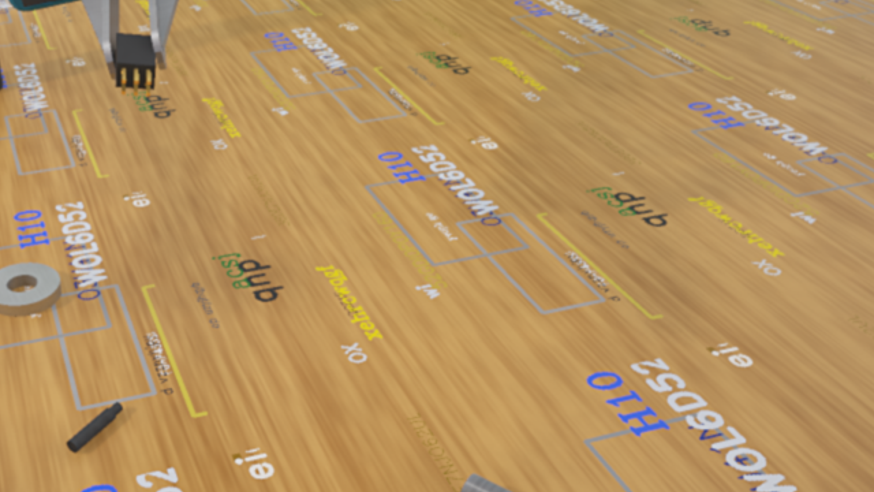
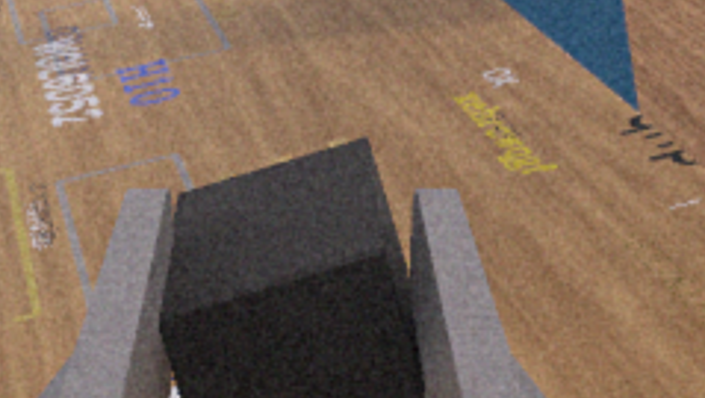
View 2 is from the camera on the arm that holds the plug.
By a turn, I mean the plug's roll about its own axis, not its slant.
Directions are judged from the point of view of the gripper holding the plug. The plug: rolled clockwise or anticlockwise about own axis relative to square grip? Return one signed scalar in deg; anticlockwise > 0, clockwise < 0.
17
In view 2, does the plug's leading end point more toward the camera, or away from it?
Away
